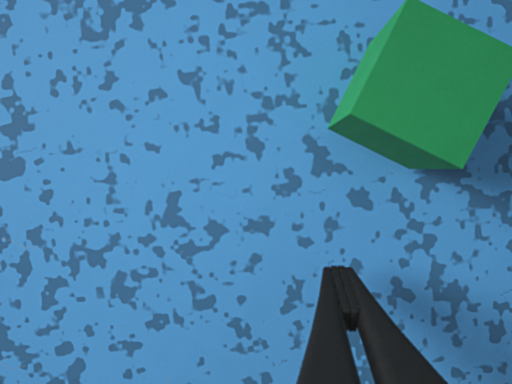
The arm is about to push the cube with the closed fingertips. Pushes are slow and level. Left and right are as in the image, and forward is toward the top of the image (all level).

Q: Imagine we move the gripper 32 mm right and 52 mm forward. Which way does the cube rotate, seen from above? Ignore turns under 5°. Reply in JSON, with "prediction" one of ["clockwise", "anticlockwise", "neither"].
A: {"prediction": "anticlockwise"}
